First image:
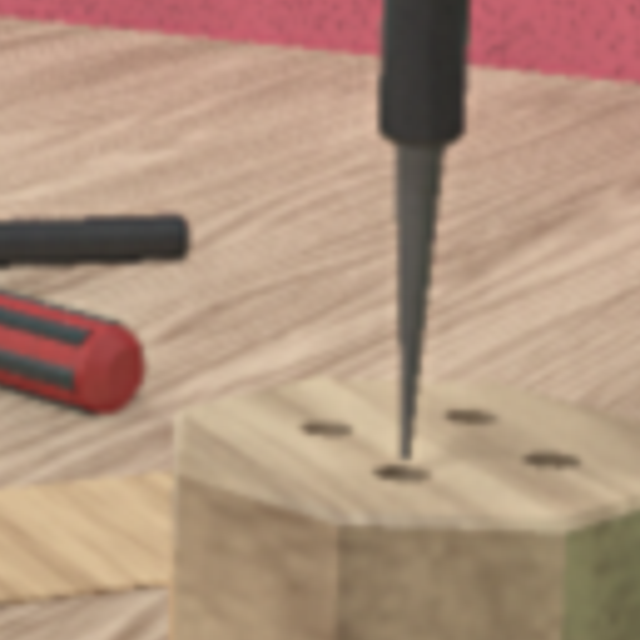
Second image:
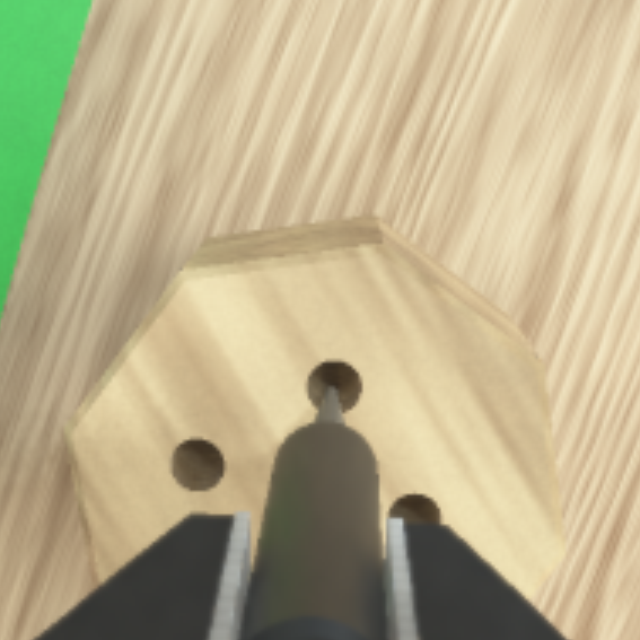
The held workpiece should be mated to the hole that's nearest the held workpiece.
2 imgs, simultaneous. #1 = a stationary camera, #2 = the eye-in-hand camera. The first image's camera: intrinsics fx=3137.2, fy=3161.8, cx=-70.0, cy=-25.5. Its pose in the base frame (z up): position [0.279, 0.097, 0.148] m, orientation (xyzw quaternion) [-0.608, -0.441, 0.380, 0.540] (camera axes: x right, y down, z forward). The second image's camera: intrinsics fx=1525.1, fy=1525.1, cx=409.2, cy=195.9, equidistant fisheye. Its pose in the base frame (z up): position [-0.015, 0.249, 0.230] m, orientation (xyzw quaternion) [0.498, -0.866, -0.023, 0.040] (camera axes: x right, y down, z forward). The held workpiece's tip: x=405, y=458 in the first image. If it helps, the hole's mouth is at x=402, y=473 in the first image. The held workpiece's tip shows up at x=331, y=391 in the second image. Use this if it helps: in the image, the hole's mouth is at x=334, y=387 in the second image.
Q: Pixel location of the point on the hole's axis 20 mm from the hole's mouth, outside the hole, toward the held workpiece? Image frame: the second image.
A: x=333, y=423
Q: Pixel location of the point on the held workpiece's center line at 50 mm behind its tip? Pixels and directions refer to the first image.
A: x=424, y=43
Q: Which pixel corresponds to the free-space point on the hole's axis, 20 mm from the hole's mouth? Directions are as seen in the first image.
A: x=407, y=309
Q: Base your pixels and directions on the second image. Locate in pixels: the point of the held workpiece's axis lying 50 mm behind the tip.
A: x=323, y=501
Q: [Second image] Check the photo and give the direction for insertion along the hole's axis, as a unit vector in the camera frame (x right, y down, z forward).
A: [-0.05, -0.08, 1.00]
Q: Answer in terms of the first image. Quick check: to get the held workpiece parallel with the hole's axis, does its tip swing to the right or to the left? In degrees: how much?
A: Right, 1°
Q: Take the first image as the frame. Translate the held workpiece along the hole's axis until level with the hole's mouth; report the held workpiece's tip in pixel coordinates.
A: x=405, y=473
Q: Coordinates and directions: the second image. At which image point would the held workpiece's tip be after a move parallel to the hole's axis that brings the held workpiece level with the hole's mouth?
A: x=331, y=388
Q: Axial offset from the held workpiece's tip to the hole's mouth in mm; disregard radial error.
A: 1.8 mm
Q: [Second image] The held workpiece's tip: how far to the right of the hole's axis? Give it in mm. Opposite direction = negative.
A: -0.3
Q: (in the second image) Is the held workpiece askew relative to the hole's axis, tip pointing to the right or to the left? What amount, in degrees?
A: Right, 1°
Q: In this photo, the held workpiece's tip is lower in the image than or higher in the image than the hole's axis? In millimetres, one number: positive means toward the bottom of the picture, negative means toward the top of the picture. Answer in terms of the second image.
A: 0.2
